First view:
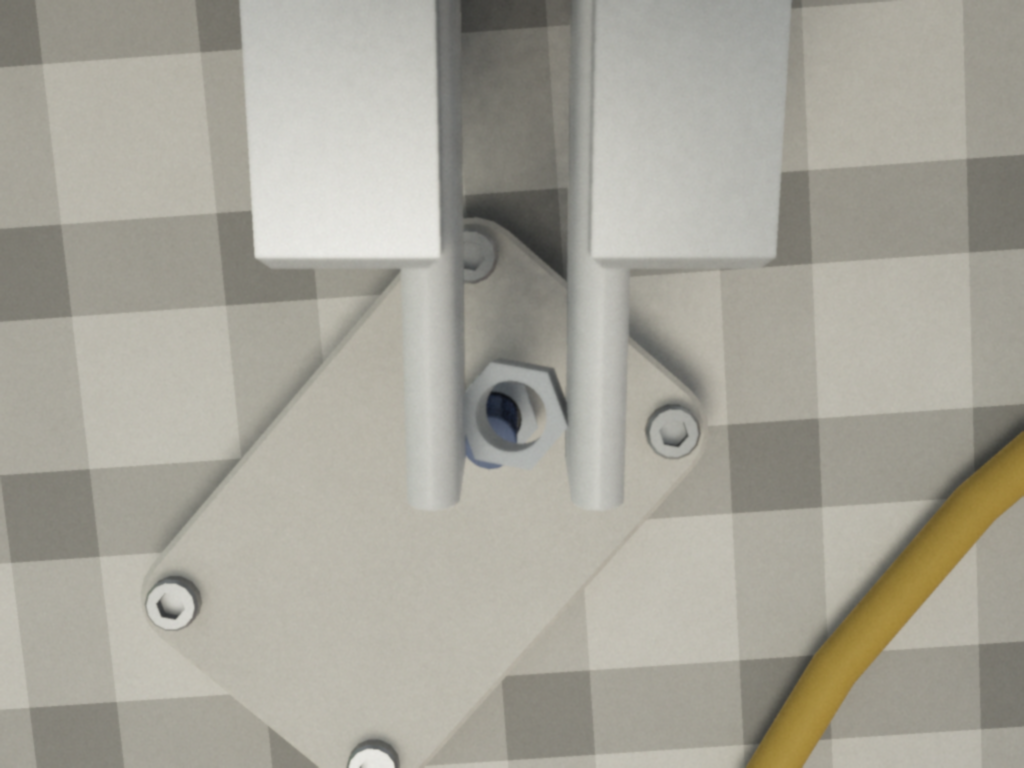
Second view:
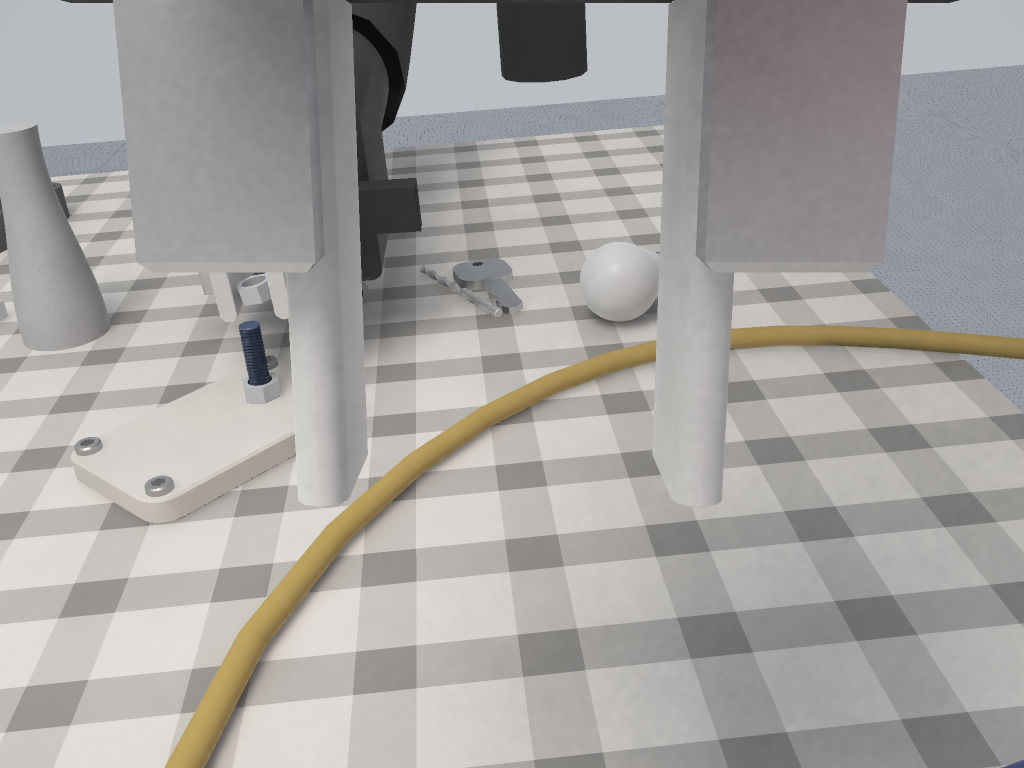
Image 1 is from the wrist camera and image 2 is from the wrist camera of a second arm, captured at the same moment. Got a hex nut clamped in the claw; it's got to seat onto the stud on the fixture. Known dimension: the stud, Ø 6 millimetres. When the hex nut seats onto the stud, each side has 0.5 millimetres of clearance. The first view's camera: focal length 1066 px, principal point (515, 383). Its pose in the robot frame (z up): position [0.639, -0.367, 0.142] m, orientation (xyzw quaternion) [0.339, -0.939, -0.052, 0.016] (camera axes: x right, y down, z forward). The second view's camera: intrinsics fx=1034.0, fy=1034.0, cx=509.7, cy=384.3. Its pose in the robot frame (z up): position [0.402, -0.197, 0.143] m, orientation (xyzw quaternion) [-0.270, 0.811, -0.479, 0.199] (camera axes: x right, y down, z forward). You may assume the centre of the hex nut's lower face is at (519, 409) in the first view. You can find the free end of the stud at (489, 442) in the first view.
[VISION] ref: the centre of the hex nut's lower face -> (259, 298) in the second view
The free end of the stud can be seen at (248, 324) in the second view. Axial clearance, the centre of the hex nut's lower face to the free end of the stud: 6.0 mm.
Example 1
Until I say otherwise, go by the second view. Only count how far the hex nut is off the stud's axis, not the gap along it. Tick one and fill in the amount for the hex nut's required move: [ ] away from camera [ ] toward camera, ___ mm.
Toward camera, 3.3 mm
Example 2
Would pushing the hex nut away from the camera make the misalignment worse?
Yes
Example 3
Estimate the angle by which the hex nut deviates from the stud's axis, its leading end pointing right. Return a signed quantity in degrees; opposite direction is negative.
+9
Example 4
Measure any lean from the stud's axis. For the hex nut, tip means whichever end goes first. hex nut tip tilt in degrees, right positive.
9
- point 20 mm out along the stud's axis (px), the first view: (482, 479)
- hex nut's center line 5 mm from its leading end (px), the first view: (511, 416)
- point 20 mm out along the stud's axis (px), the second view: (235, 256)
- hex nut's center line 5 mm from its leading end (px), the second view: (253, 281)
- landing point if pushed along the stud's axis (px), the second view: (263, 317)
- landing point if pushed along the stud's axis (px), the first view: (519, 401)
